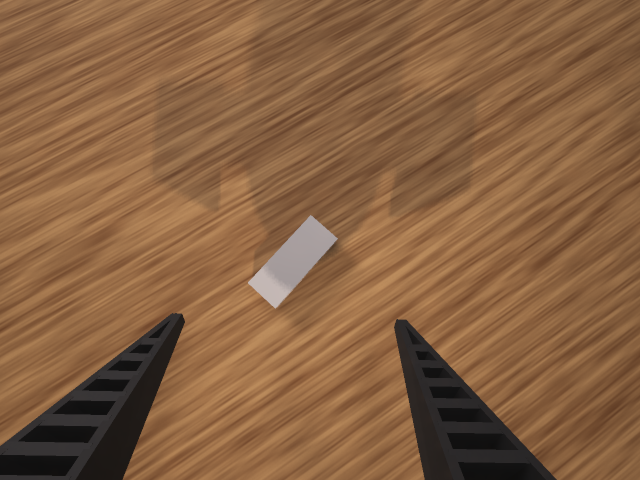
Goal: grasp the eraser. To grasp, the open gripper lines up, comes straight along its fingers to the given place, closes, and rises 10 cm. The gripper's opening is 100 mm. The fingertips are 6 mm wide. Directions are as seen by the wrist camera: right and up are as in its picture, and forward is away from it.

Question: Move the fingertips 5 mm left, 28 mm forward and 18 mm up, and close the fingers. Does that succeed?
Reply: No
